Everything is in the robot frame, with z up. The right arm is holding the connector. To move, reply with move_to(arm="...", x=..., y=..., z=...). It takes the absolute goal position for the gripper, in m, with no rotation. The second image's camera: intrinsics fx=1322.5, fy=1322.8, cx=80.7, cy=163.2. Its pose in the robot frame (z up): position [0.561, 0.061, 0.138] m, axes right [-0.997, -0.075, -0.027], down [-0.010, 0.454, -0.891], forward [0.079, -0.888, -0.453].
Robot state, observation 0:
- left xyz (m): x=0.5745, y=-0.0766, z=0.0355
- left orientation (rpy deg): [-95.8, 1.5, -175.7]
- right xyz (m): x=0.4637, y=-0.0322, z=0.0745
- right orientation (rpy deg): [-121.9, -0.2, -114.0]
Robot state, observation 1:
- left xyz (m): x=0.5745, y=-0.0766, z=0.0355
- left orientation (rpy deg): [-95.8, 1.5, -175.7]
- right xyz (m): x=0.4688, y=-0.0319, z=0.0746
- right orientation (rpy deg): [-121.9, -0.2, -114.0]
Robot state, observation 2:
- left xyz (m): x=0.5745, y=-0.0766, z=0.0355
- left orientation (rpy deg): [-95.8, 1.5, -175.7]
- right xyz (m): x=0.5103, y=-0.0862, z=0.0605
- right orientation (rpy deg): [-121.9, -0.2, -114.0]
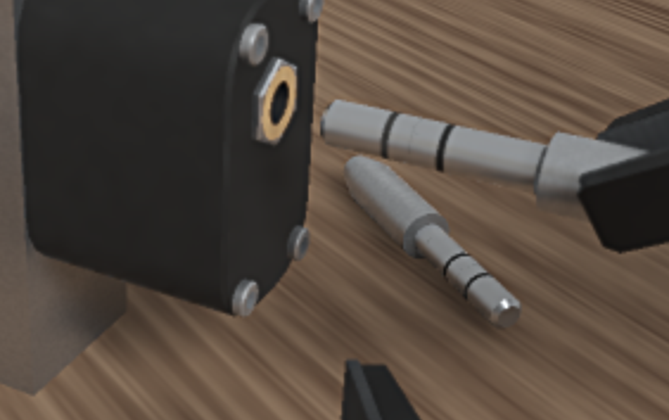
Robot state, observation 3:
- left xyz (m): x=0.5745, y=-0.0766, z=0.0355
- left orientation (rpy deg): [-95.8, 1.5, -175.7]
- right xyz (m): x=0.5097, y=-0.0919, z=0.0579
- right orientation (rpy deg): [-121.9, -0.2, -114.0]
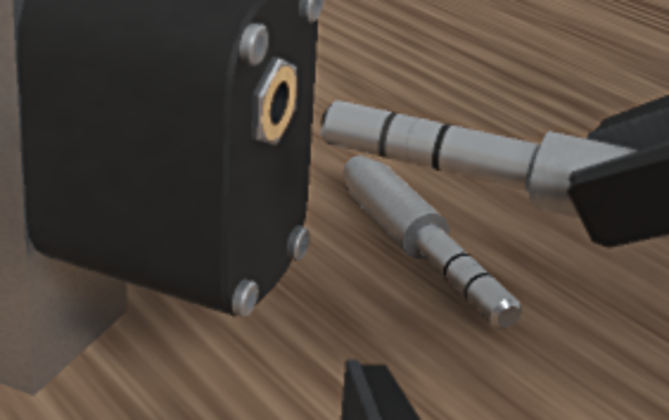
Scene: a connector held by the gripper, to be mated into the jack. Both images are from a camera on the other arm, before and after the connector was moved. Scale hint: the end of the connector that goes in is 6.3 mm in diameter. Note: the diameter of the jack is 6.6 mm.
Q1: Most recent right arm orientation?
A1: [-121.9, -0.2, -114.0]
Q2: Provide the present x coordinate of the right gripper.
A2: 0.5097
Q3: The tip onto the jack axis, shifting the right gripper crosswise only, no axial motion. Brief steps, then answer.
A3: Now at x=0.5097, y=-0.0919, z=0.0579
Move by x=-0.0011, y=-0.0020, z=0.0000
x: 0.5097 - 0.0011 = 0.5086
y: -0.0919 - 0.0020 = -0.0939
z: 0.0579 + 0.0000 = 0.0579
Answer: move_to(arm="right", x=0.5086, y=-0.0939, z=0.0579)
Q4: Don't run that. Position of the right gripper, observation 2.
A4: x=0.5103, y=-0.0862, z=0.0605
